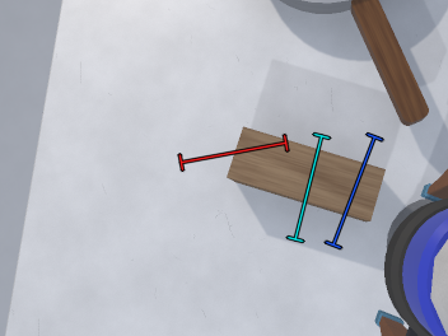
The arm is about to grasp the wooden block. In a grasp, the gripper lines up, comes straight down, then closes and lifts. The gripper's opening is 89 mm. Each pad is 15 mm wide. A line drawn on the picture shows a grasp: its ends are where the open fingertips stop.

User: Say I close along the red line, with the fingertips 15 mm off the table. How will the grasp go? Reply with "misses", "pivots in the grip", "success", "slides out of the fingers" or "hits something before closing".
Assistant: hits something before closing
